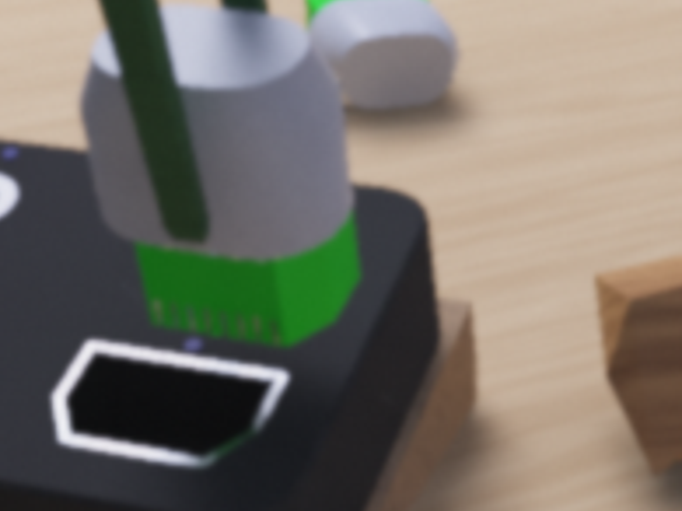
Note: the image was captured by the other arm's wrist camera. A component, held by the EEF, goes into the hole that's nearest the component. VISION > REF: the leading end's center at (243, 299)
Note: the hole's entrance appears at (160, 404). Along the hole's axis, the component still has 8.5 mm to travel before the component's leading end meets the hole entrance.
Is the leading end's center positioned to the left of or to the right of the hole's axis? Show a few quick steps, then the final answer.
Leading end at (243, 299), hole at (160, 404)
Gap along the axis ≈ 8.5 mm
Pushed straight in, it lands at (254, 353)
Its miss has a component of 103.3 px to the right
Scale that way ≈ 8.55 px/mm
Offset = 103.3 / 8.55 = 12.1 mm
Final answer: right
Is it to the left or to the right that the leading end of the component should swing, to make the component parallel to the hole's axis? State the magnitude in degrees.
right, 2°
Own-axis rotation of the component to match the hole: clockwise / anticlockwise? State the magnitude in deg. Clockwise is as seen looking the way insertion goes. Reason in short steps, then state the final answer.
Across its leading end, its midline runs from (150, 284) to (338, 315)
Matched to the hole, that would run from (149, 285) to (339, 314)
So it's rolled about 1° clockwise
Final answer: anticlockwise, 1°
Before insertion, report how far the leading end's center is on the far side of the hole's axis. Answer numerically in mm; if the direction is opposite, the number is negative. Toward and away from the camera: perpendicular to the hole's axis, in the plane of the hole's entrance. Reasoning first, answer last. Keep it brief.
Leading end at (243, 299), hole at (160, 404)
Gap along the axis ≈ 8.5 mm
Pushed straight in, it lands at (254, 353)
Its miss has a component of 28.5 px further from the camera
Scale that way ≈ 5.73 px/mm
Offset = 28.5 / 5.73 = 5.0 mm
Final answer: 5.0
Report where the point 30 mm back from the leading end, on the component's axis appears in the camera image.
(205, 75)
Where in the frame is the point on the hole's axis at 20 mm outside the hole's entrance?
(125, 273)
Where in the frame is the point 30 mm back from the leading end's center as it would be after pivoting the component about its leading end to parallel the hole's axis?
(198, 83)
